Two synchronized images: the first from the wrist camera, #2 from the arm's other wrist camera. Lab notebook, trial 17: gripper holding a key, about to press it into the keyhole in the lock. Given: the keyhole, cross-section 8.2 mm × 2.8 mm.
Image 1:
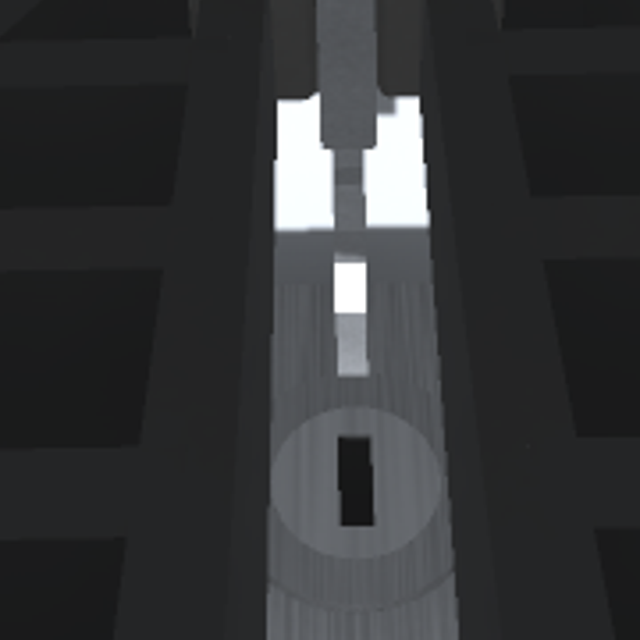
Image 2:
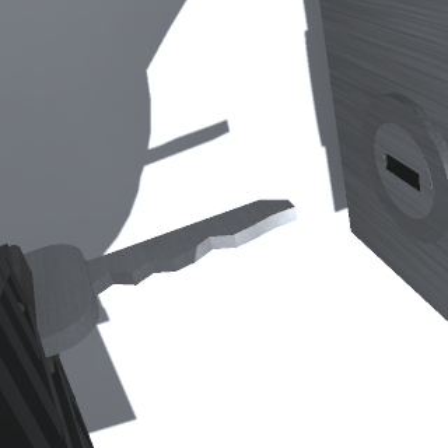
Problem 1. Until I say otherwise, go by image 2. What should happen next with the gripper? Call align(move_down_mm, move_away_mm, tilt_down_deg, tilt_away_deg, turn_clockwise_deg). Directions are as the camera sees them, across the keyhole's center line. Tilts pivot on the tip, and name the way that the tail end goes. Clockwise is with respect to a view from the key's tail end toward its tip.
align(0.0, 0.0, 0, 0, 0)
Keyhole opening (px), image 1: (355, 479)
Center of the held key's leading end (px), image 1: (352, 362)
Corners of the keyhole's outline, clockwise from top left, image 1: (337, 435), (371, 434), (374, 526), (339, 526)
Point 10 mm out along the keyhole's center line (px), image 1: (353, 398)
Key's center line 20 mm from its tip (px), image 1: (348, 168)
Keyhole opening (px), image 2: (401, 171)
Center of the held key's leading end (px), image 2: (292, 209)
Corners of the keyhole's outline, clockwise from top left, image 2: (384, 151), (419, 173), (420, 192), (385, 168)
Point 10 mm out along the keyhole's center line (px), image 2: (324, 198)
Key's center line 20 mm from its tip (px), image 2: (152, 258)
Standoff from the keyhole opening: 14.3 mm
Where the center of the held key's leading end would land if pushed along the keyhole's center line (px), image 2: (401, 171)
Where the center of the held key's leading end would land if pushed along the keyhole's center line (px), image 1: (355, 479)
